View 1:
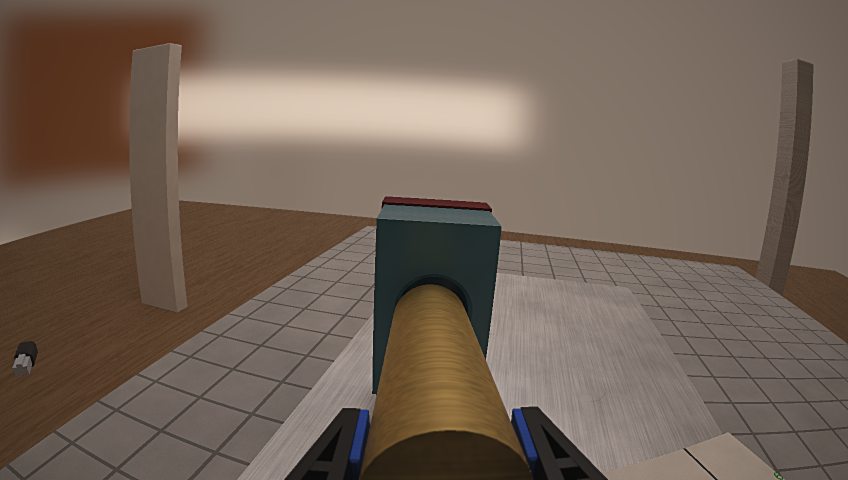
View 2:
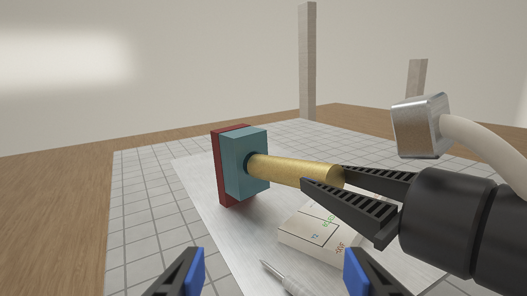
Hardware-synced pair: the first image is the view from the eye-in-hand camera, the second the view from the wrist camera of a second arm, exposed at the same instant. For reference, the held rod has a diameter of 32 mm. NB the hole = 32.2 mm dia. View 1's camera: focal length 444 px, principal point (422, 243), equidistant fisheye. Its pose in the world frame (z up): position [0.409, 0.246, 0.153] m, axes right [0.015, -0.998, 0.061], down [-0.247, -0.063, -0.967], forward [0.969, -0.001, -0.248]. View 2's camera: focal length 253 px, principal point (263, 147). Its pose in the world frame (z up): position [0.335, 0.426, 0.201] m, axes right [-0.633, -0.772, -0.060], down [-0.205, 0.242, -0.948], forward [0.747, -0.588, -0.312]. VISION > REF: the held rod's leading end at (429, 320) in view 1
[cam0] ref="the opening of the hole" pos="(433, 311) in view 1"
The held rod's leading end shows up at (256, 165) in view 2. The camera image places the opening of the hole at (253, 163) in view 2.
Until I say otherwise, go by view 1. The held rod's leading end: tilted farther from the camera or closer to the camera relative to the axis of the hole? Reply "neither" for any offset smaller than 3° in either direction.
farther
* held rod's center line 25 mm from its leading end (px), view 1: (431, 337)
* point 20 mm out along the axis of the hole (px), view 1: (434, 330)
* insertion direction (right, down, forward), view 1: [0.00, -0.25, 0.97]
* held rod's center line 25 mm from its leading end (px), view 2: (268, 168)
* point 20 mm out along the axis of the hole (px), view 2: (262, 167)
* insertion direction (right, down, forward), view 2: [-0.64, -0.20, 0.74]
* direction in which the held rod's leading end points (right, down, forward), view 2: [-0.63, -0.06, 0.78]
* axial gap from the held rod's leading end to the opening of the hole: 9.6 mm
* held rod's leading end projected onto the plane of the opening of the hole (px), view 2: (252, 163)
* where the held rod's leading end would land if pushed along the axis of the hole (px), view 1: (429, 311)
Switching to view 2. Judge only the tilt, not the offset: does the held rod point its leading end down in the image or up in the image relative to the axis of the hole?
down
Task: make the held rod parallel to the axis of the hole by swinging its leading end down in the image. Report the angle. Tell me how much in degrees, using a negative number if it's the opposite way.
-7
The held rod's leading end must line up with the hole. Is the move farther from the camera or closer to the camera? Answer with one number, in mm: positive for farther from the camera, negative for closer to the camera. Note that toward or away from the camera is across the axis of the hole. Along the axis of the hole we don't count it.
1.3
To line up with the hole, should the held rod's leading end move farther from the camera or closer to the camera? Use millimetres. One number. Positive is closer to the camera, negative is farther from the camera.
-1.3
